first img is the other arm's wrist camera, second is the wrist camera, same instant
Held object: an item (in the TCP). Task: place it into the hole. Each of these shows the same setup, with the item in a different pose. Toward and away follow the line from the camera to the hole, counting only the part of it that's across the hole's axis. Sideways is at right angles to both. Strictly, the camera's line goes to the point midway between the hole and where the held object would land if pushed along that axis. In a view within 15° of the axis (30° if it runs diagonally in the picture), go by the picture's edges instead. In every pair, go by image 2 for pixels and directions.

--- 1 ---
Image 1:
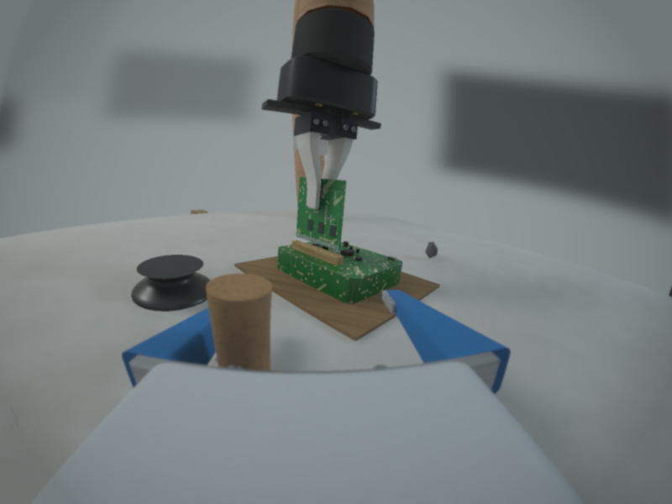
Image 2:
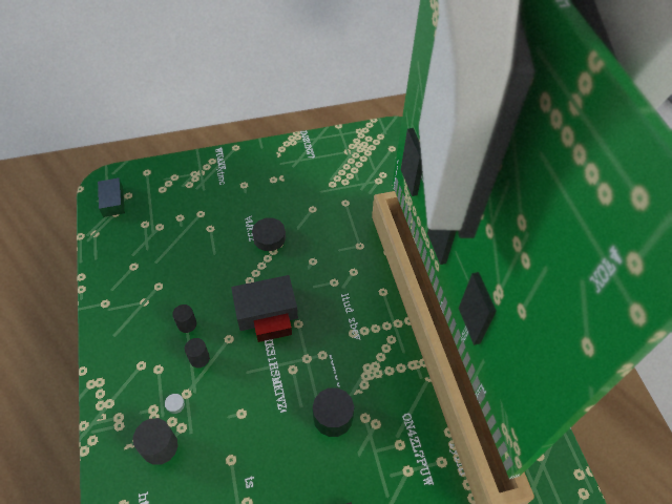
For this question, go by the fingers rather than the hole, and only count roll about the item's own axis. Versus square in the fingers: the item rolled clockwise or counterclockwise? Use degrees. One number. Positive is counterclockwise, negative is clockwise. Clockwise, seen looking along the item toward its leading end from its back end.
15

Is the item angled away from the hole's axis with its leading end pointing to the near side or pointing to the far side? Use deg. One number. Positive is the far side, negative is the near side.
0

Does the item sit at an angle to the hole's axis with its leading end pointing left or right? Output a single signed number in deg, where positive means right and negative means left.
-1

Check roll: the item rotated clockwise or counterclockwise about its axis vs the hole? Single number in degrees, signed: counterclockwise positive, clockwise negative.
0

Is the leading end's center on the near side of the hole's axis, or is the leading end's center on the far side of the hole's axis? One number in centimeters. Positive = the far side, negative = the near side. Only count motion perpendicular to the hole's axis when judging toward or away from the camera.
0.00

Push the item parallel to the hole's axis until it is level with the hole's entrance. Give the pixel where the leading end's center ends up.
(441, 322)

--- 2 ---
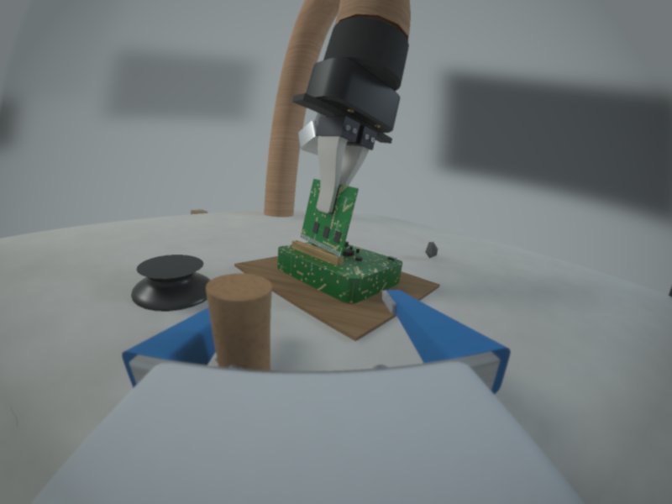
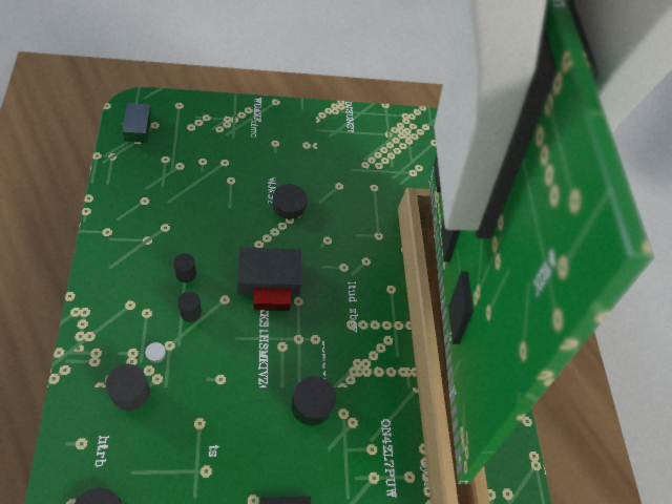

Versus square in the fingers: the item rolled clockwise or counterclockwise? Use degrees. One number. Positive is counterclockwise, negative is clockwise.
0

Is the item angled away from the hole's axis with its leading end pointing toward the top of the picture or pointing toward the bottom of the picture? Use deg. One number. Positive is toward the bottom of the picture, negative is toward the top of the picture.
4

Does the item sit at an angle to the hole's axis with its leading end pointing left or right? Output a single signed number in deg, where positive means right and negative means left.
7

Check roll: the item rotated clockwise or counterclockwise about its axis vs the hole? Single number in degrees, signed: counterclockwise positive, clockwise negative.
-4

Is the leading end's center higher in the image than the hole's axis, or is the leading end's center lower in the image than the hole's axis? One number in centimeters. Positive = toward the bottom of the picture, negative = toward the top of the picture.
-0.40

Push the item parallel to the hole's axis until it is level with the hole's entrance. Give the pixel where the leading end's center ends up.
(441, 314)
